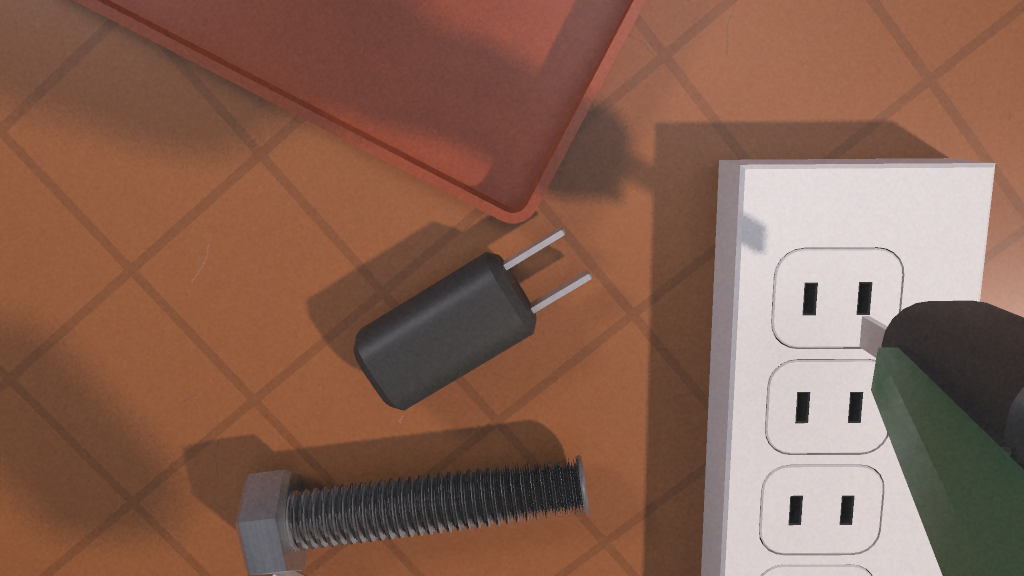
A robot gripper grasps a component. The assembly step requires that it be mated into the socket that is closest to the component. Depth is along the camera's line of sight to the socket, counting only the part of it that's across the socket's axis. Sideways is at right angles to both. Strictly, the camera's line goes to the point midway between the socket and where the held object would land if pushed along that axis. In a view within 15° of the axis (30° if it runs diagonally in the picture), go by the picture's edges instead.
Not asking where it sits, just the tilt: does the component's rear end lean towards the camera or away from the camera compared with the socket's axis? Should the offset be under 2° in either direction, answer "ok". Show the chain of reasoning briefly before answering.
If it were straight, the component would be seen about 28° from end-on
It's seen about 28° from end-on
Its rear end leans 28 - 28 = 0°
Final answer: ok
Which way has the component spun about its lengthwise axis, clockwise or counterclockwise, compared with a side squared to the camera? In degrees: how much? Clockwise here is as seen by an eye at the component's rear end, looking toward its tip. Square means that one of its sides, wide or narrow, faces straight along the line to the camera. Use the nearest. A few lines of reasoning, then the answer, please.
Across its tip, its midline runs from (894, 346) to (897, 315)
Square to the camera, that would run from (886, 344) to (904, 317)
So it's rolled about 30° counterclockwise
Final answer: counterclockwise, 30°
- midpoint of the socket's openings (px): (837, 298)
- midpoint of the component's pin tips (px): (895, 330)
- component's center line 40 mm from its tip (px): (1014, 398)
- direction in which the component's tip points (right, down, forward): [0.01, -0.20, 0.98]
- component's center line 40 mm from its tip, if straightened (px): (1014, 399)
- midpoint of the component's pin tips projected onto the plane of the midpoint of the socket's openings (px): (837, 297)
